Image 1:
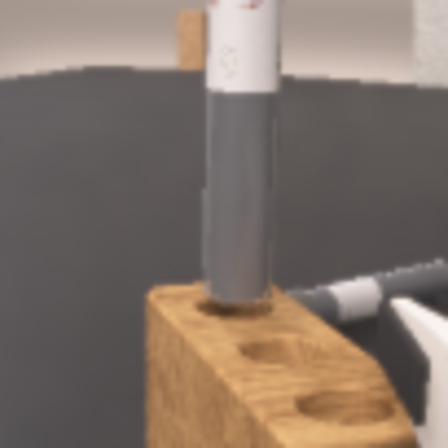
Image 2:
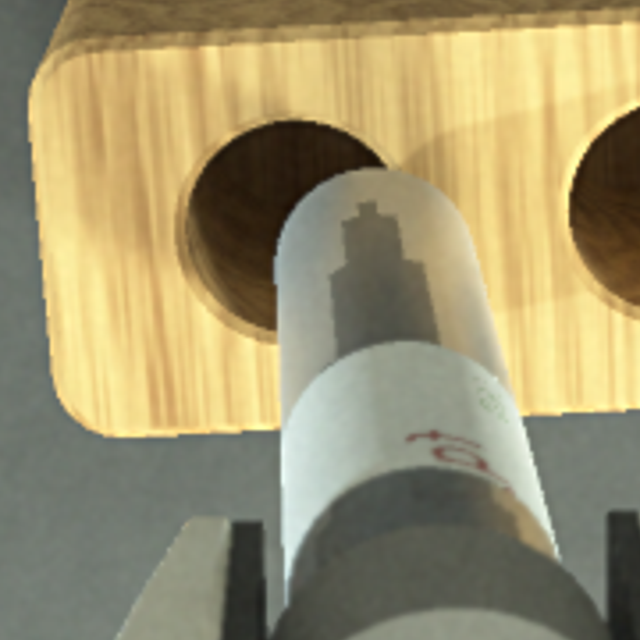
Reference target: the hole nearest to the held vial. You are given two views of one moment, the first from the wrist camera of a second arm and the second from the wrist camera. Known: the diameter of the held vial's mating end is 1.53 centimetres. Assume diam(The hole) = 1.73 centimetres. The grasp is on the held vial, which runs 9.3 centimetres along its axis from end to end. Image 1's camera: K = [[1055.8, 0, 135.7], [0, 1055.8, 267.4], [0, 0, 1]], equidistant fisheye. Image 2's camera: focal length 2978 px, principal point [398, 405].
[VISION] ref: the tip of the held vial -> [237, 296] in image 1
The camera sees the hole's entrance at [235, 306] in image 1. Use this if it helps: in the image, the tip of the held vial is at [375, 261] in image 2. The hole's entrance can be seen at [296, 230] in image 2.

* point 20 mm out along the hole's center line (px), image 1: [237, 220]
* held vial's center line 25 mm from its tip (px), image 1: [240, 185]
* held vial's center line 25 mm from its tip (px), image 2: [389, 358]
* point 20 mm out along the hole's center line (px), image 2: [293, 302]
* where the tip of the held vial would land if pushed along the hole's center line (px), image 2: [374, 247]
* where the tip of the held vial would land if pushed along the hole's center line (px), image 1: [236, 314]

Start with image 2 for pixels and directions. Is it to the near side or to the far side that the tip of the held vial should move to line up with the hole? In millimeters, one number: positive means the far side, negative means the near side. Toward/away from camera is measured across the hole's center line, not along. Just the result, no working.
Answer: -1.5

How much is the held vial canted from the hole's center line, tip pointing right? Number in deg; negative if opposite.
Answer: -1

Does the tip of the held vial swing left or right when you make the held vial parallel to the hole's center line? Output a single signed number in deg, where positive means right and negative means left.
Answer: 1

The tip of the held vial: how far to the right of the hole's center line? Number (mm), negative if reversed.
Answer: 6.1
